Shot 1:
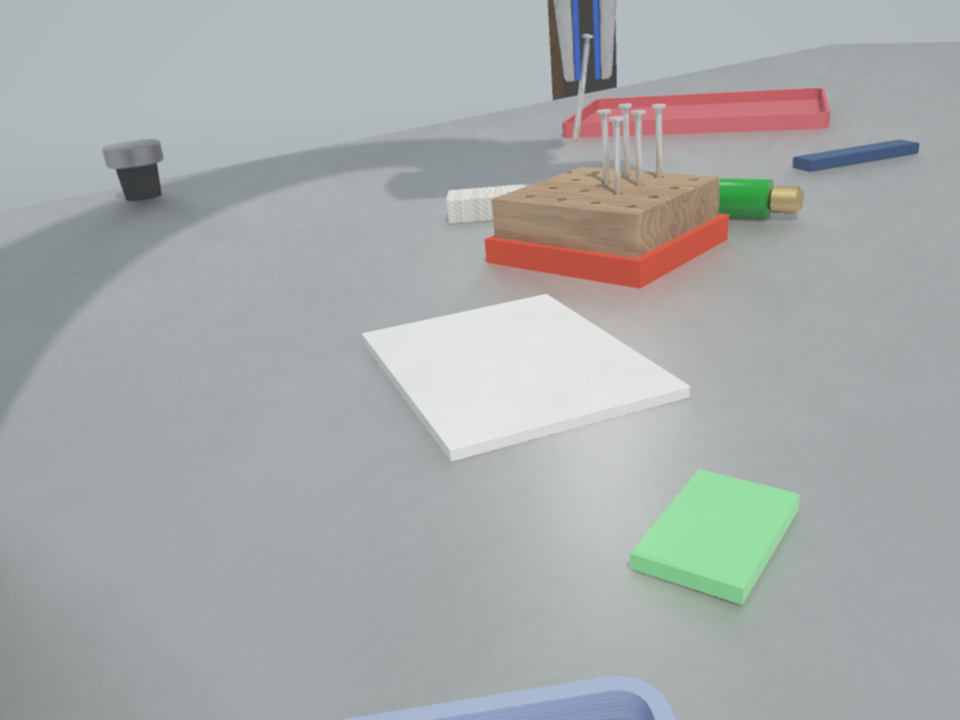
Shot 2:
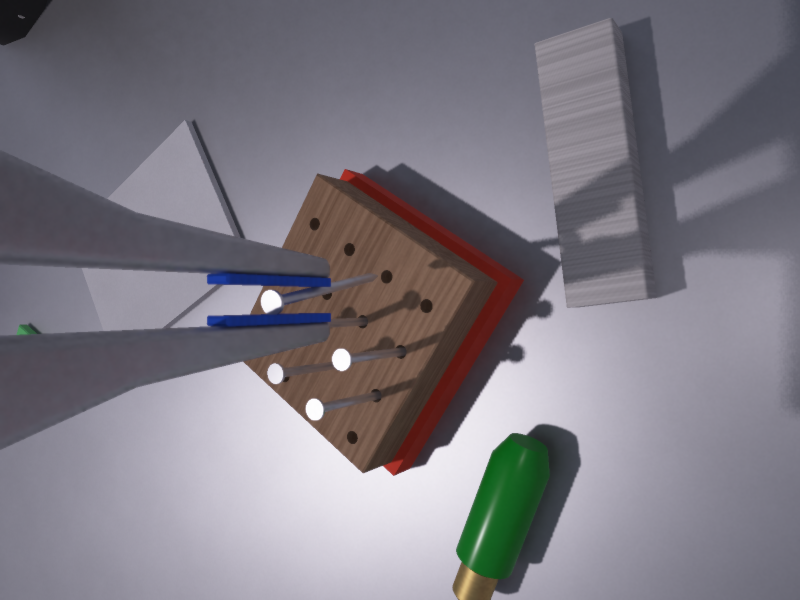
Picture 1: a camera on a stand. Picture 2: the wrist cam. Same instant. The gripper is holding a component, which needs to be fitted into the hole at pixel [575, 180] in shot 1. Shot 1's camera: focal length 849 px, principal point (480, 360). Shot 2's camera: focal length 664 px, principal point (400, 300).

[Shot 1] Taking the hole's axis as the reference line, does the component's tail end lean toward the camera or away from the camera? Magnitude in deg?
Away, 1 deg
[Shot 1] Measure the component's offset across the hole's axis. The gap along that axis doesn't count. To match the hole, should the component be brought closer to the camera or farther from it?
Closer
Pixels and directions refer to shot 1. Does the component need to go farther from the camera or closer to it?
Closer to the camera, by 6 mm.
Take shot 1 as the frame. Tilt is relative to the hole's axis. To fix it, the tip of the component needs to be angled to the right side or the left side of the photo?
It needs to be angled to the right side.
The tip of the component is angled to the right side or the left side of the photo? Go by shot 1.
It is angled to the left side.
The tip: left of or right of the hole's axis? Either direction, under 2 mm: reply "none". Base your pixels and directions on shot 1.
none
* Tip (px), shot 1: (574, 145)
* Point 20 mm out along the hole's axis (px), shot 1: (573, 133)
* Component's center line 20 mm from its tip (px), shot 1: (580, 97)
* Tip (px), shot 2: (377, 275)
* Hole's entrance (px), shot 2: (386, 276)
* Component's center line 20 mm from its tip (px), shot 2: (336, 286)
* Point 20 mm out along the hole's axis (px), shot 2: (347, 274)
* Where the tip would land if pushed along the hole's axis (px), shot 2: (403, 277)
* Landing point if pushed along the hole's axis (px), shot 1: (576, 177)
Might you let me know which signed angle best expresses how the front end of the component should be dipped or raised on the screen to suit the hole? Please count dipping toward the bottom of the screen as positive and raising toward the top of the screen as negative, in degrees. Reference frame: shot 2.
+9°
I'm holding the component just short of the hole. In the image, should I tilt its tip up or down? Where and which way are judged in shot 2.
Down
